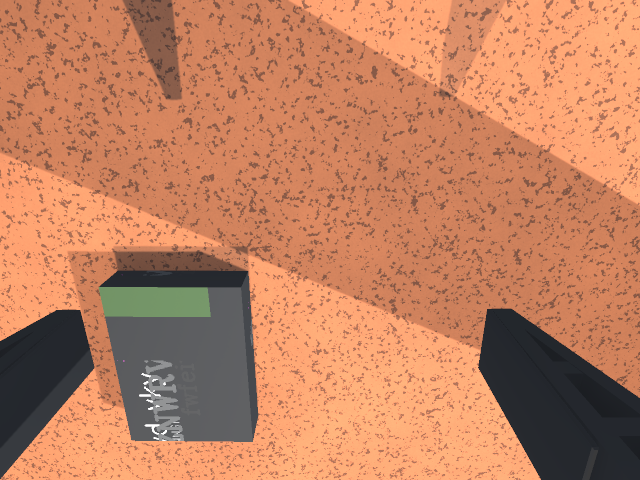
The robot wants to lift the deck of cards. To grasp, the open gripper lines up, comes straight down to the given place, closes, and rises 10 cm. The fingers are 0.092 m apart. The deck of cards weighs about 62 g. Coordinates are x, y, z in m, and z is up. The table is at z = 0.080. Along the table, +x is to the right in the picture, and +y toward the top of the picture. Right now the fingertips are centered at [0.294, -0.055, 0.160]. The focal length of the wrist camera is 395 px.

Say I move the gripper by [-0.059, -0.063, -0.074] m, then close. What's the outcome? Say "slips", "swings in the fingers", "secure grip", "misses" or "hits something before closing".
secure grip
